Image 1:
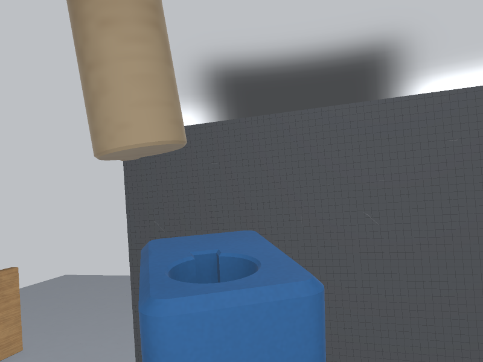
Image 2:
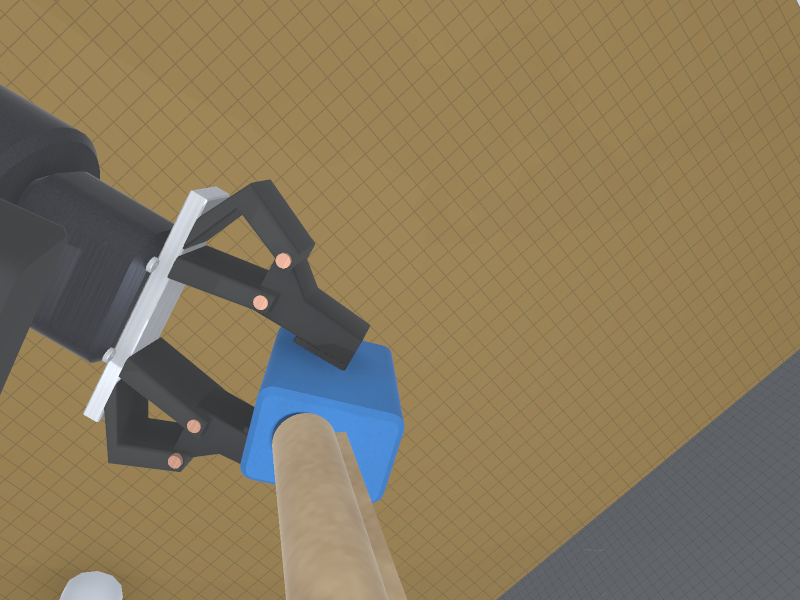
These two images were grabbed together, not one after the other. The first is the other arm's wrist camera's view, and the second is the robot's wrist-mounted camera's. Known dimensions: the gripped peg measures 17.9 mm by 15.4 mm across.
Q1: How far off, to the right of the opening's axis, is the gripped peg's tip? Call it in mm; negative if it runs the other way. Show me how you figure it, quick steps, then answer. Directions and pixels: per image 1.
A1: Tip at (142, 152), opening at (213, 266)
Gap along the axis ≈ 21.2 mm
Pushed straight in, it lands at (150, 274)
Its miss has a component of 63.1 px to the left
Scale that way ≈ 5.68 px/mm
Offset = 63.1 / 5.68 = 11.1 mm
Answer: -11.1

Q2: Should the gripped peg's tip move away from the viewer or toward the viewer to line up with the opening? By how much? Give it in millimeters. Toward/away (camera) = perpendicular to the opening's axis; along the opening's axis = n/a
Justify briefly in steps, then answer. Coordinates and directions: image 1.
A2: Image 1: tip at (142, 152), opening at (213, 266)
Image 2: tip at (304, 442), opening at (300, 439)
Let g be the gap along the axis, d the offset away from image 1's camera, and s the offset to the right in image 1
s ≈ -11.1 mm
In image 1 it looks 19.7 mm out along the axis: 0.95 g + 0.3 d + 0.02 s = 19.7
In image 2 it looks 1.0 mm across the axis (right is positive): 0.98 d - 0.18 s = 1.0
Solving: g = 21.3 mm, d = -1.0 mm
Answer: Away, 1.0 mm

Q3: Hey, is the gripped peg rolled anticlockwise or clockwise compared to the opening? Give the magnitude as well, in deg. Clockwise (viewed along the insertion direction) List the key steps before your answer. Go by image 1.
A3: Across its tip, its midline runs from (98, 157) to (181, 147)
Matched to the opening, that would run from (98, 159) to (184, 146)
So it's rolled about 15° anticlockwise
Answer: Anticlockwise, 15 deg

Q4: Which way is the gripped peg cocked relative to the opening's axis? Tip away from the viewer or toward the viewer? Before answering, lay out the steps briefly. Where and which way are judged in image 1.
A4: If it were straight, the gripped peg would be seen about 89° from end-on
It's seen about 97° from end-on
Its back end leans 97 - 89 = 8° away from the viewer, so its tip points toward the viewer
Answer: Toward

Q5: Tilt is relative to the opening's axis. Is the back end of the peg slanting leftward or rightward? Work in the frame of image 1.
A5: It slants leftward.
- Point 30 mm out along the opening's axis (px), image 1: (204, 99)
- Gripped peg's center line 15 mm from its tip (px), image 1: (126, 65)
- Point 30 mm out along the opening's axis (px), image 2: (291, 502)
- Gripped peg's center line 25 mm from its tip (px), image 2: (314, 492)
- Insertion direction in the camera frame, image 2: [-0.08, -0.28, 0.96]
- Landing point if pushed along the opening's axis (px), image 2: (309, 404)
